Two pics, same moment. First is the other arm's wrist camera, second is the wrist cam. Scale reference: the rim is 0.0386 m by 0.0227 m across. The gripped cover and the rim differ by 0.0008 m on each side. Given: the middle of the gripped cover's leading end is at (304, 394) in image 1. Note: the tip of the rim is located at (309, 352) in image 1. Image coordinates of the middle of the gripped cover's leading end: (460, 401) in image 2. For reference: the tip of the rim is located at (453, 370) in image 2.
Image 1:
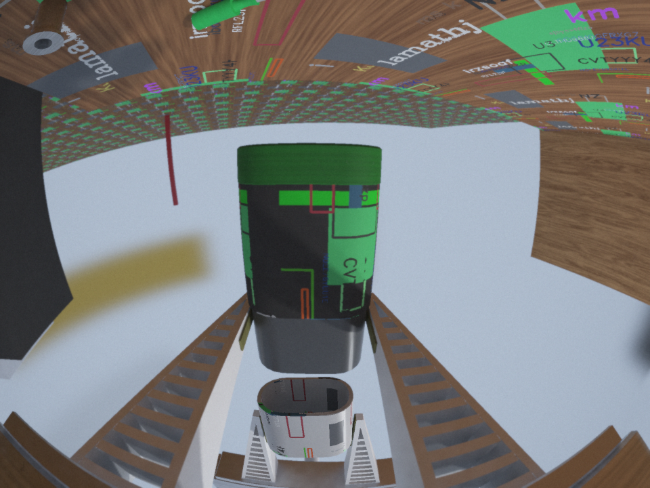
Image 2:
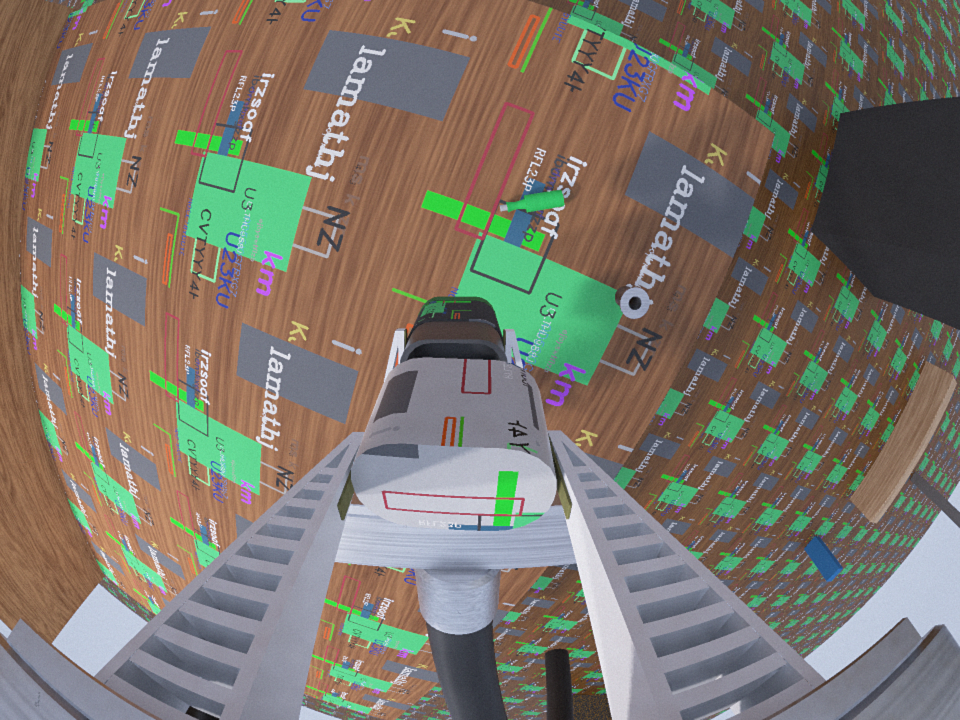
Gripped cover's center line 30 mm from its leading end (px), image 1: (309, 434)
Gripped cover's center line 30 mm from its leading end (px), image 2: (453, 483)
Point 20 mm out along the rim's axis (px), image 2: (451, 394)
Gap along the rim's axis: 29.8 mm
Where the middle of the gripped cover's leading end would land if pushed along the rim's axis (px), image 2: (461, 363)
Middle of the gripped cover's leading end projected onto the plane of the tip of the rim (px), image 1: (302, 348)
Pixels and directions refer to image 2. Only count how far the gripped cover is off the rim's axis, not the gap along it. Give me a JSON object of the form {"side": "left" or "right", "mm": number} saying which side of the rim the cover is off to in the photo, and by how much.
{"side": "right", "mm": 2.7}
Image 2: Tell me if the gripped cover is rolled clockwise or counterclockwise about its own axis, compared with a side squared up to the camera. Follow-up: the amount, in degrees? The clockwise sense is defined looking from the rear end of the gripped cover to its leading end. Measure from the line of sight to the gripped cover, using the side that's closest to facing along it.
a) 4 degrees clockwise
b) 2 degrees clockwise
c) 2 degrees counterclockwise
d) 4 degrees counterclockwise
d
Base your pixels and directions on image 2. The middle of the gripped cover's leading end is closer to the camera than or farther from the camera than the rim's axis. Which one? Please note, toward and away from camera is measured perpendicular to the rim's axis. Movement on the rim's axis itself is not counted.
Closer
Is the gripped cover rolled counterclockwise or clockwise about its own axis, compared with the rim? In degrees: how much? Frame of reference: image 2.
Clockwise, 1 degree
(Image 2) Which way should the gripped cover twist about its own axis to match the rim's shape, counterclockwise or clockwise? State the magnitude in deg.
Counterclockwise, 1 degree
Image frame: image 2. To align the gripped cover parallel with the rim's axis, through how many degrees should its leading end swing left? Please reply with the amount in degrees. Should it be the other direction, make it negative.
+2
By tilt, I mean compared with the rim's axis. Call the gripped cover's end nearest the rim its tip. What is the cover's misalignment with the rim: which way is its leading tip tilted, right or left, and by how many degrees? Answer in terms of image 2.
Right, 2 degrees
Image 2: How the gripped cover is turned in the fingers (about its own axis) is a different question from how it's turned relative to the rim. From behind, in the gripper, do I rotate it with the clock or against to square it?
against
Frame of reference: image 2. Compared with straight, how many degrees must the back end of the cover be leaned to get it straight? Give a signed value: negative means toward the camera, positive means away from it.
-10°
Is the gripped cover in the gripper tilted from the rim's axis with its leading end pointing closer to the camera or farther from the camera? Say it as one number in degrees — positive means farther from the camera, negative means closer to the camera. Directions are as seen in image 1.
+10
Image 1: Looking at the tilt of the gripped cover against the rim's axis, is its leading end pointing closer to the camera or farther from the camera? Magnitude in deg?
Farther, 10 degrees
